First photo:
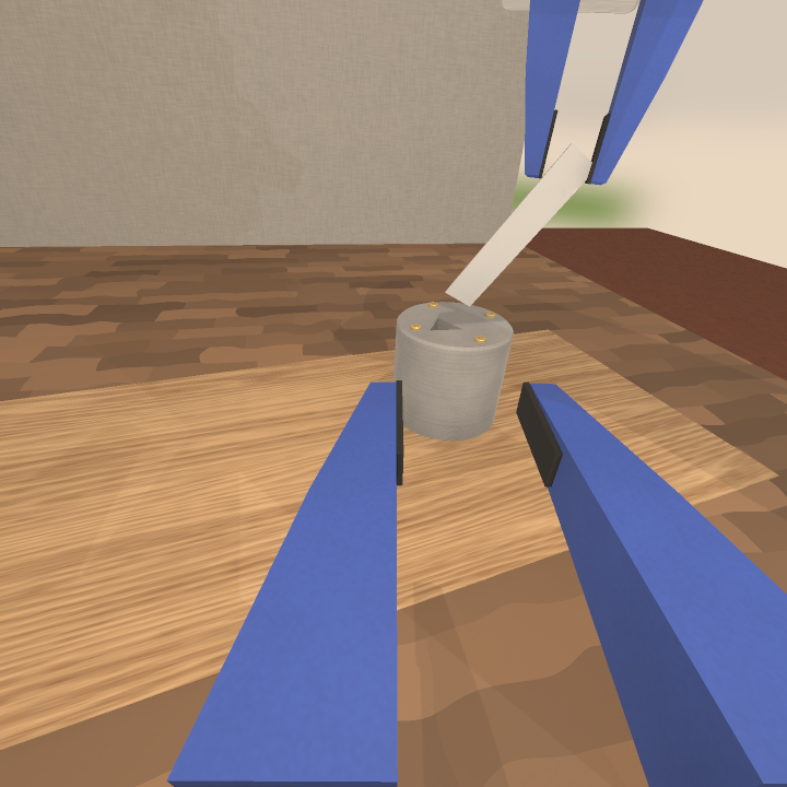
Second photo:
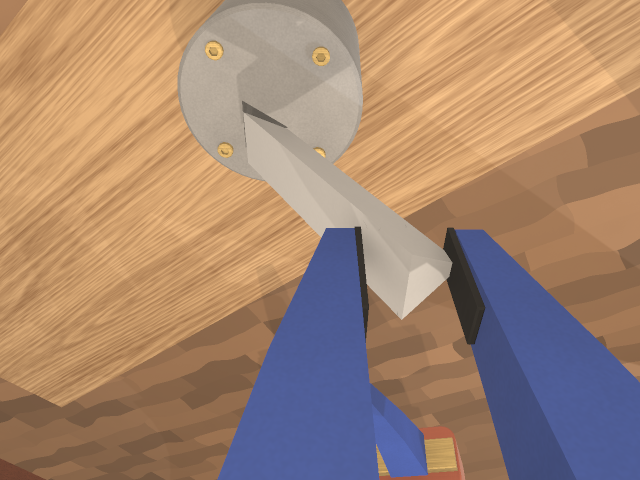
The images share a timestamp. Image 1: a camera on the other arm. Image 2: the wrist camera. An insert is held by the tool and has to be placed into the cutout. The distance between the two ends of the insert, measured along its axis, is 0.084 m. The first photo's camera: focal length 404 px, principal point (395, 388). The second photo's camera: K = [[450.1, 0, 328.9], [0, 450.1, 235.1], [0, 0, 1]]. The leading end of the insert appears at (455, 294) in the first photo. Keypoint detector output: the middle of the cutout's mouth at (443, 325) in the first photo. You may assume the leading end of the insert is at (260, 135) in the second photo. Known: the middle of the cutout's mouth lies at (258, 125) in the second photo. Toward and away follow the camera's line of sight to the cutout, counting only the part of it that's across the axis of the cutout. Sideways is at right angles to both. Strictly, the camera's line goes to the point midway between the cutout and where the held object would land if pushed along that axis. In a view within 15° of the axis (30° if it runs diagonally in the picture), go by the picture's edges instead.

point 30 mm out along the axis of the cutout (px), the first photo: (450, 273)
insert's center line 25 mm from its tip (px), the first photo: (486, 258)
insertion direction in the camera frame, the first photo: [-0.05, 0.84, 0.54]
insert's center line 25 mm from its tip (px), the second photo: (295, 165)
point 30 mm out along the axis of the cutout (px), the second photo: (244, 166)
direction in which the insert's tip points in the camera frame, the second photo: [-0.52, -0.52, 0.68]
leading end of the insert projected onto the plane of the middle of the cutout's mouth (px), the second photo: (267, 113)
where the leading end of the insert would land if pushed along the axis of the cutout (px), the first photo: (451, 323)

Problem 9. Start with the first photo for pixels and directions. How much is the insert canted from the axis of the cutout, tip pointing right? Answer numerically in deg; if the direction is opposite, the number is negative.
-33

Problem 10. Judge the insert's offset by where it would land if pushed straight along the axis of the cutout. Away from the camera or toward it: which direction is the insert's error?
Away from the camera.

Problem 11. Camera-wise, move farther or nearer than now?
Nearer

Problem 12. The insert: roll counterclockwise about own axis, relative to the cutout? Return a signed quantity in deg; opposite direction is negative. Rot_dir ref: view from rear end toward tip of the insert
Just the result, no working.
1

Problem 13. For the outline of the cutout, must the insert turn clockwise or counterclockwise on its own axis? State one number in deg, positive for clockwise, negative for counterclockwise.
1

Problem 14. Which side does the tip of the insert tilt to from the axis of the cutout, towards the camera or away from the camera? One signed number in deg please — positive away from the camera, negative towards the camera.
3

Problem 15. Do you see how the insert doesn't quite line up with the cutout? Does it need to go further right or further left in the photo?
It needs to go further left.

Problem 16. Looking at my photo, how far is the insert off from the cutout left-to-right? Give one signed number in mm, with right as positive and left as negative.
+4.3 mm

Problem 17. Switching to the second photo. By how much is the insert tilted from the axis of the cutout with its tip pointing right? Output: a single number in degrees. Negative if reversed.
-29

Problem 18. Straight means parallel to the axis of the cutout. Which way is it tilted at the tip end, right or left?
left
